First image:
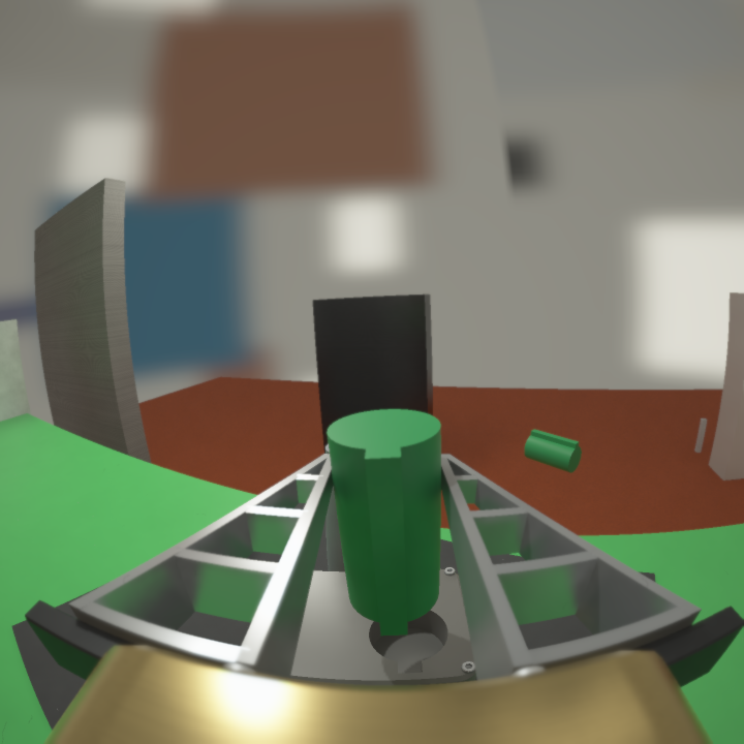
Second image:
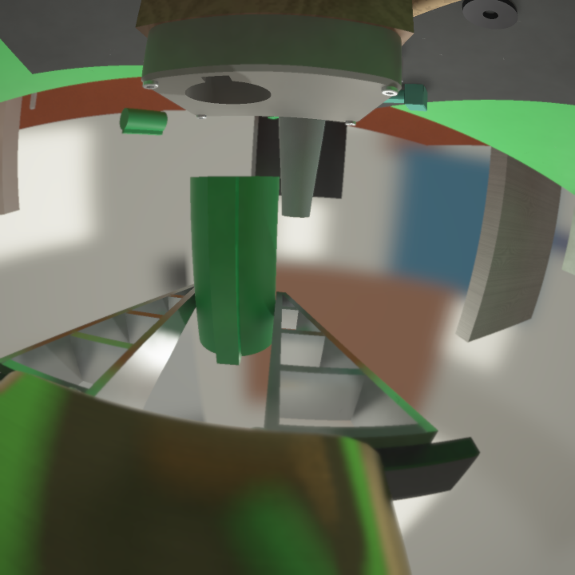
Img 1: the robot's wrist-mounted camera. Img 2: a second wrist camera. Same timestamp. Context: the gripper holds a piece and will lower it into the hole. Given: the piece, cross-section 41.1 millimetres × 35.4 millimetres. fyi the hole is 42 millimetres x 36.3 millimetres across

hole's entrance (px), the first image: (408, 632)
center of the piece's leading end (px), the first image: (393, 591)
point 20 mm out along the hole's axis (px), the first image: (408, 605)
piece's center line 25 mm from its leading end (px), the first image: (391, 544)
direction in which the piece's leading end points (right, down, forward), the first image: [0.07, 0.98, 0.16]
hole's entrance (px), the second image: (228, 94)
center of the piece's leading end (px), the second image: (234, 176)
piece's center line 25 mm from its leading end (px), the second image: (234, 237)
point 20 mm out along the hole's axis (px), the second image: (224, 138)
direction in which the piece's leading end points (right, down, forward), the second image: [0.04, -0.94, -0.33]
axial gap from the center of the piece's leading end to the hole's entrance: 36.2 mm
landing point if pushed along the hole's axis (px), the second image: (240, 89)
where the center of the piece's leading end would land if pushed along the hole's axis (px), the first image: (395, 643)
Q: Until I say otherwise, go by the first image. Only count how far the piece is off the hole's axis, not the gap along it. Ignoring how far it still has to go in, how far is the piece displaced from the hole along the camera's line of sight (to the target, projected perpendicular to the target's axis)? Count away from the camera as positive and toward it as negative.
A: -6.3 mm
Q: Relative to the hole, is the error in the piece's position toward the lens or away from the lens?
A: Toward the lens
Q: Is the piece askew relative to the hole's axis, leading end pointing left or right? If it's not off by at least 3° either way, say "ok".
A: ok
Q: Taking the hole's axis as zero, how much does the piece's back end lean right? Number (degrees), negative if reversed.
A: -1
